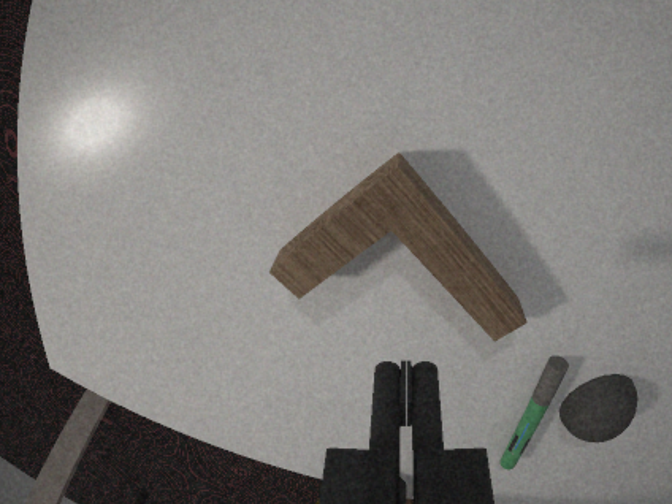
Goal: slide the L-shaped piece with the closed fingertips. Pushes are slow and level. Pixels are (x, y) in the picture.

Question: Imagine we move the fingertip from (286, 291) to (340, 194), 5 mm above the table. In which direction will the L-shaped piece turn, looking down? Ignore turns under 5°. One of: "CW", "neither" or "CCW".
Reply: CW
